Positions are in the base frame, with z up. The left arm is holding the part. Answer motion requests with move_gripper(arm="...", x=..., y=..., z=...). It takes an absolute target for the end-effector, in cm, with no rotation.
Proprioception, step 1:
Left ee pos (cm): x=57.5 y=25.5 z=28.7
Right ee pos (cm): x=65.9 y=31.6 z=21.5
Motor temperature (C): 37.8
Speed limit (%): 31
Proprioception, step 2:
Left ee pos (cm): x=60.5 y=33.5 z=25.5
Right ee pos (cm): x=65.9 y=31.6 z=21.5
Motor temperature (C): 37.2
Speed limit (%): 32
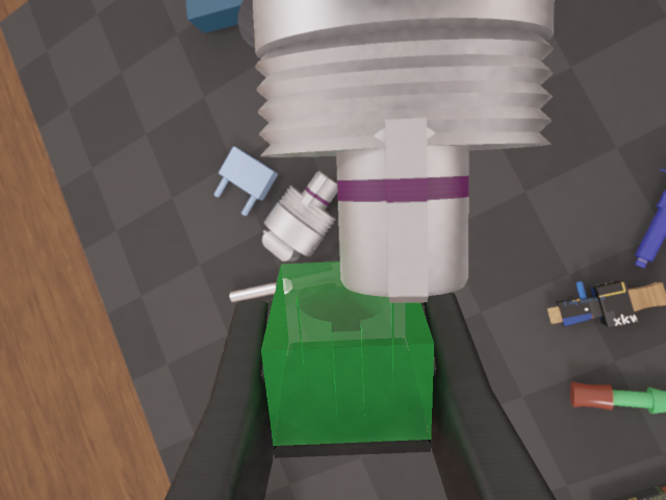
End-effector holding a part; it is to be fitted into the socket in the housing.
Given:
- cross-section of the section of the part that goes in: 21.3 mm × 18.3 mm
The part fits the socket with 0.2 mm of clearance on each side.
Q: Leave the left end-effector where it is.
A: move_gripper(arm="left", x=60.5, y=33.5, z=25.5)
